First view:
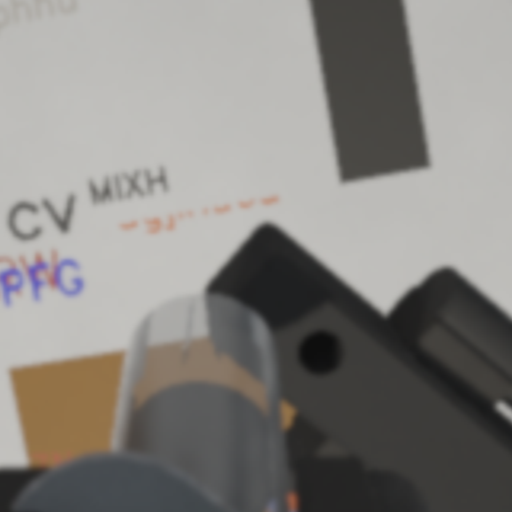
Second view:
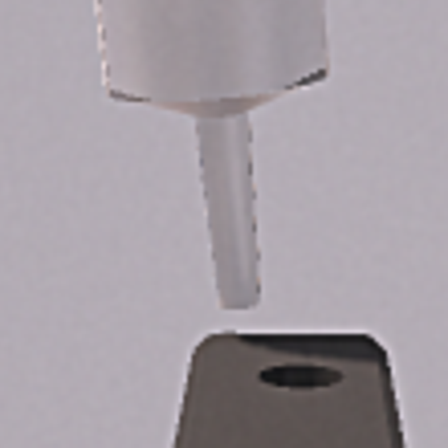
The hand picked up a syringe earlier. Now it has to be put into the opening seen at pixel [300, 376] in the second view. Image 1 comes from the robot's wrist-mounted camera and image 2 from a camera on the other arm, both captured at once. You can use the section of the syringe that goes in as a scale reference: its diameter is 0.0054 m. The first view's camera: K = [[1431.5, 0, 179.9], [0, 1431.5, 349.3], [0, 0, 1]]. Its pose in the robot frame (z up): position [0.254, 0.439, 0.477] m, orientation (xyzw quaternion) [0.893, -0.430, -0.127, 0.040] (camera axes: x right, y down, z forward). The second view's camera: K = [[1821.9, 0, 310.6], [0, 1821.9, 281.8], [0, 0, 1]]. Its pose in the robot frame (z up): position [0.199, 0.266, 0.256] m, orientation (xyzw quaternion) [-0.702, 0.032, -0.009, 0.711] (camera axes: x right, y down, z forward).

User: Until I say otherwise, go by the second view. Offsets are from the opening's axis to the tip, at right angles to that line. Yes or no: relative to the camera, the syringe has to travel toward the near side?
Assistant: Yes
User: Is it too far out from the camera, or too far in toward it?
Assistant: Too far out from the camera, 20 mm.
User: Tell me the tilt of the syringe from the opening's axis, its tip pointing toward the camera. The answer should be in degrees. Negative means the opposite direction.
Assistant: -1
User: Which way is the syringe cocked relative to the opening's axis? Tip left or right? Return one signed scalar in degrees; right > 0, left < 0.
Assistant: 5
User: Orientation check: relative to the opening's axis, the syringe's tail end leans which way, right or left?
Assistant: Left
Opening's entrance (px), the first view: [320, 353]
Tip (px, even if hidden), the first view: [203, 308]
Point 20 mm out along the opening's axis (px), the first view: [335, 394]
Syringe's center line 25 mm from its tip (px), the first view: [201, 371]
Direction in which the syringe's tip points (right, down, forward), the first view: [0.03, -0.39, 0.92]
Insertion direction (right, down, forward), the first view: [-0.02, -0.30, 0.95]
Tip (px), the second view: [239, 304]
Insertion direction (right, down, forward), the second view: [-0.01, 0.97, 0.23]
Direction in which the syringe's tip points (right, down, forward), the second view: [0.08, 0.96, 0.25]
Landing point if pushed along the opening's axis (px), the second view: [239, 321]
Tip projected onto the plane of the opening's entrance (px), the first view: [202, 305]
